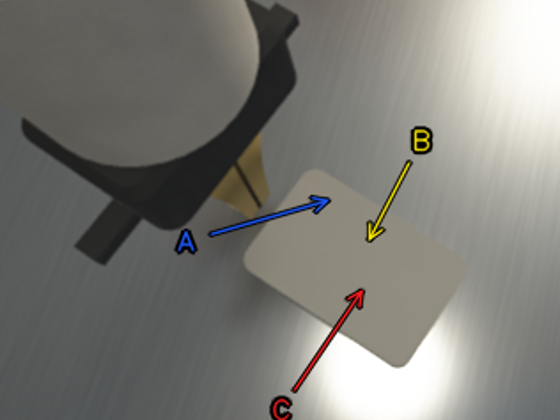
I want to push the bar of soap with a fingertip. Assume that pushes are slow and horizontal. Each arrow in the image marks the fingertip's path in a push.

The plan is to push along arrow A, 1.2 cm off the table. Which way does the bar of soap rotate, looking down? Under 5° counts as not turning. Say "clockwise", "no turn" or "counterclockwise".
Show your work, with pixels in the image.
The push goes from (210, 234) to (327, 200).
In the image, it goes mostly right.
The center of mass is at (356, 270).
The push's line passes above the center of mass.
Pushing right, above the center of mass, turns it clockwise.
Answer: clockwise
